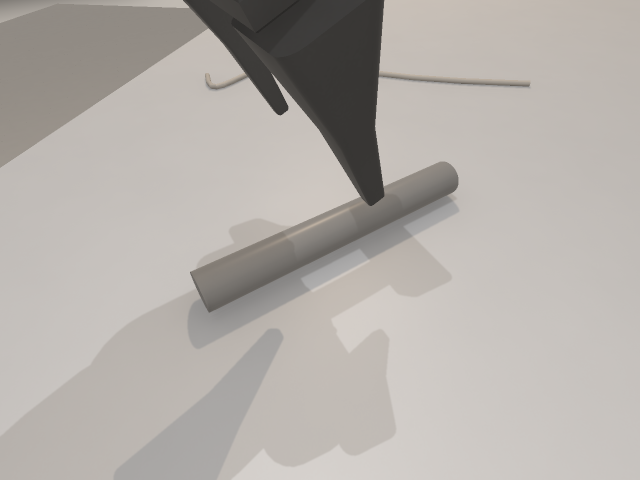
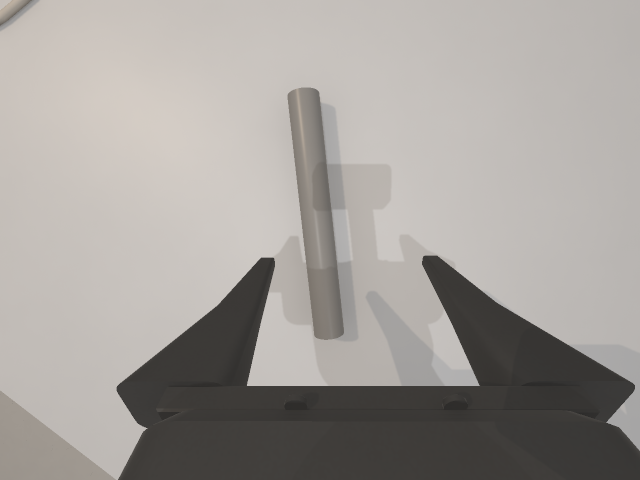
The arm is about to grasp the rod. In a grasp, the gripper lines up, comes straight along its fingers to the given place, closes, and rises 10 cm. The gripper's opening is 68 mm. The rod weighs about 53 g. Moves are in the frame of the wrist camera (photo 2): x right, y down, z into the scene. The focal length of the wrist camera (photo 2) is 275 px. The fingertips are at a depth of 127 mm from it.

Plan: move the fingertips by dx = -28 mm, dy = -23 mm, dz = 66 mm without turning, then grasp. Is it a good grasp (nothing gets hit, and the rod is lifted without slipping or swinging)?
Yes

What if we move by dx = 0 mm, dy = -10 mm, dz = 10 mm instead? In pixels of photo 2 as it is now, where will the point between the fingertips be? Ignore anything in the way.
(346, 239)

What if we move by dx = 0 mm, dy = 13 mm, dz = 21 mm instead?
(344, 282)

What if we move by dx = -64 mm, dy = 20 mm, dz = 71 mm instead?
(248, 280)

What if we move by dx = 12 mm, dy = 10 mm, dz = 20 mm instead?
(366, 277)
